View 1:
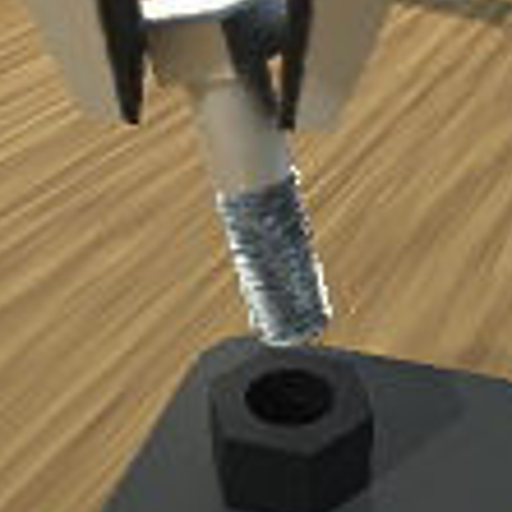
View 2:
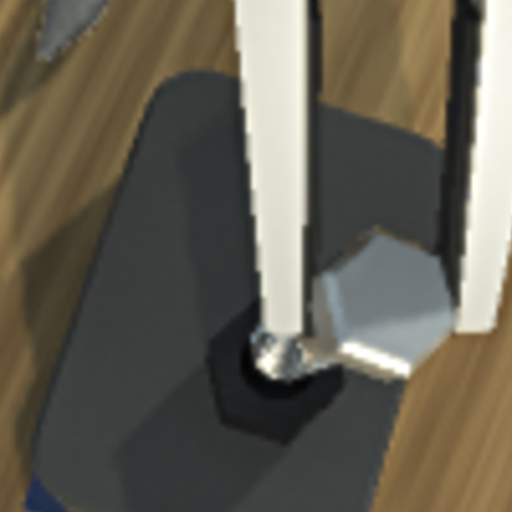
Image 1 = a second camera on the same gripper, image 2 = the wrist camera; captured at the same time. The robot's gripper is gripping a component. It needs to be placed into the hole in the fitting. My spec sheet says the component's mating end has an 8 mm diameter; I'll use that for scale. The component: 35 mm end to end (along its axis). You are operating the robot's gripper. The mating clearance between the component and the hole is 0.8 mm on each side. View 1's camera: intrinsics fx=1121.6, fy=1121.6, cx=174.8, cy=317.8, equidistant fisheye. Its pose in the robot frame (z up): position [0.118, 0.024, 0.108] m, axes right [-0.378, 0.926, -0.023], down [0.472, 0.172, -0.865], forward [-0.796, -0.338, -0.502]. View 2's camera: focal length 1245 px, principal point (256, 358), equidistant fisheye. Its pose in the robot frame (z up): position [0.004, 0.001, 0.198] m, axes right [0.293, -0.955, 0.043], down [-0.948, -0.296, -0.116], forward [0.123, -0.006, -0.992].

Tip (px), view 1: (293, 325)
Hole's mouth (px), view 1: (290, 397)
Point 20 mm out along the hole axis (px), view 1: (289, 233)
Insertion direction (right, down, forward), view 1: [0.06, 0.81, 0.58]
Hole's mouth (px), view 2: (277, 363)
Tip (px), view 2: (281, 348)
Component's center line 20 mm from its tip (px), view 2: (340, 322)
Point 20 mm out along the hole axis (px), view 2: (293, 326)
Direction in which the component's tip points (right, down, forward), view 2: [-0.29, 0.12, 0.95]
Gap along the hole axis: 0.0091 m
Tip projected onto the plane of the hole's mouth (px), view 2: (275, 364)
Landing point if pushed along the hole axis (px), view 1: (292, 396)
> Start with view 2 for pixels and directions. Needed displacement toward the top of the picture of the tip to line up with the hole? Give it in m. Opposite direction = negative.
0.0001
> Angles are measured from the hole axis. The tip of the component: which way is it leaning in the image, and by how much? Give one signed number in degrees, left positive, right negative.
12°
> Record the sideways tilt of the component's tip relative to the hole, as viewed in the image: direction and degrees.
Left, 12°
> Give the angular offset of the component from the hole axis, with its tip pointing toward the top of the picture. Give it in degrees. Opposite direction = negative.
4
